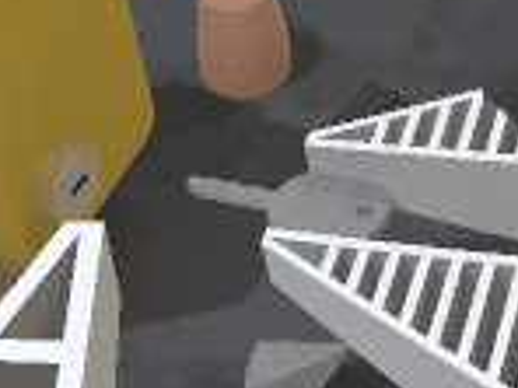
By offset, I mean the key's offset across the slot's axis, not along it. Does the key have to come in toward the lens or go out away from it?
in

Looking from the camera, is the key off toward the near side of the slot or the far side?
Far side

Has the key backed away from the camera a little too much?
Yes

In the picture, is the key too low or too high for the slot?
It's too high in the picture.

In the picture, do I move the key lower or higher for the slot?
Move it lower in the picture.

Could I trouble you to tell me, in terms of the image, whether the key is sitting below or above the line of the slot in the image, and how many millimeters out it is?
Above, 9 mm

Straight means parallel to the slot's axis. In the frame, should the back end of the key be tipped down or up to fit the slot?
down
